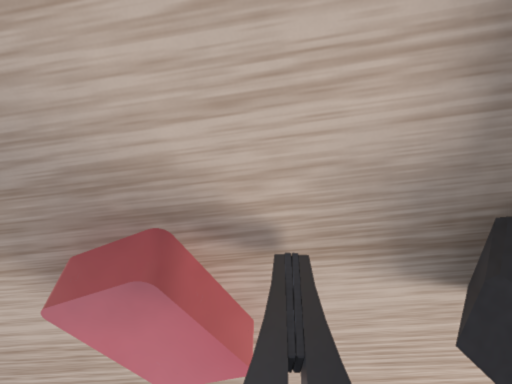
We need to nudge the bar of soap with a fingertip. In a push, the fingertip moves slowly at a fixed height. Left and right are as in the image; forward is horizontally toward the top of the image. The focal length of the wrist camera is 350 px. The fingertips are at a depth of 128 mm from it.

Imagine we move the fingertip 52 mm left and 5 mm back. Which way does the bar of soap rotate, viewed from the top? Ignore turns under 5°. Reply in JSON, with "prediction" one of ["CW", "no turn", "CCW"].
{"prediction": "CCW"}
